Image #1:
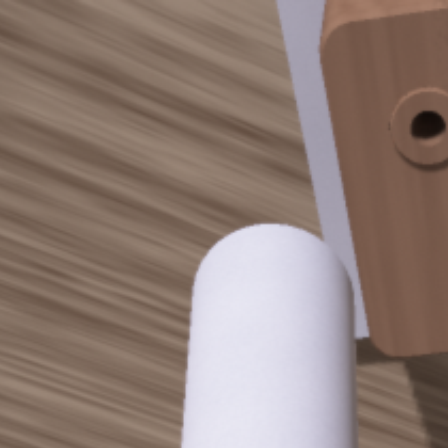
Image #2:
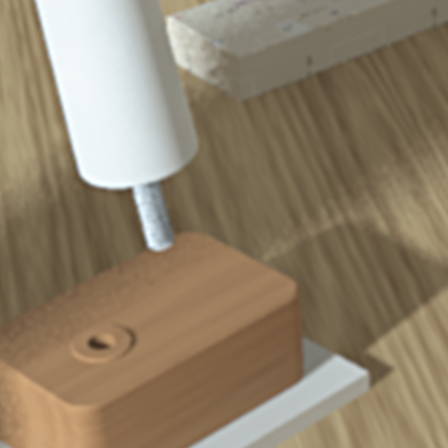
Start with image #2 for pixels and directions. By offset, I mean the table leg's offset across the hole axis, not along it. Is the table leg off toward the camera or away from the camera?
toward the camera
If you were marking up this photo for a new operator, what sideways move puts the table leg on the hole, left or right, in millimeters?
Left, 16.8 mm
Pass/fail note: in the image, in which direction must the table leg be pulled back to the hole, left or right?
Left
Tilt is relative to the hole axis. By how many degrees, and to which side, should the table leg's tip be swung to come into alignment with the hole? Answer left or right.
7.3 degrees, left
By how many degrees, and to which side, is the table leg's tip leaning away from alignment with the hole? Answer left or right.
7.3 degrees, right
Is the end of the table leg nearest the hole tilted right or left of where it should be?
right
